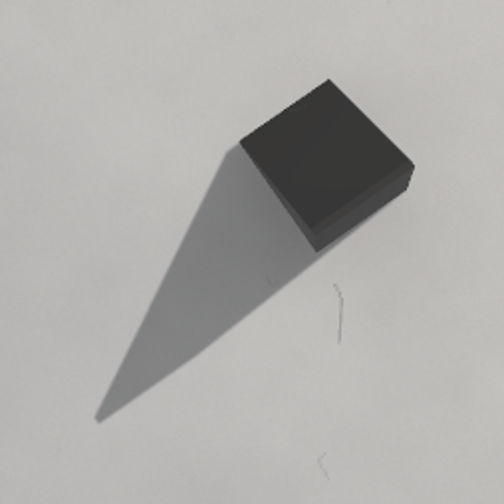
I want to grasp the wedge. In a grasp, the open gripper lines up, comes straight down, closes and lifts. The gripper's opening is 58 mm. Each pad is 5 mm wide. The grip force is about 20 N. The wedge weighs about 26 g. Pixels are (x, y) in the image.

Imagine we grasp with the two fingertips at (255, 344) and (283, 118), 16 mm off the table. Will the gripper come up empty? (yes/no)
yes
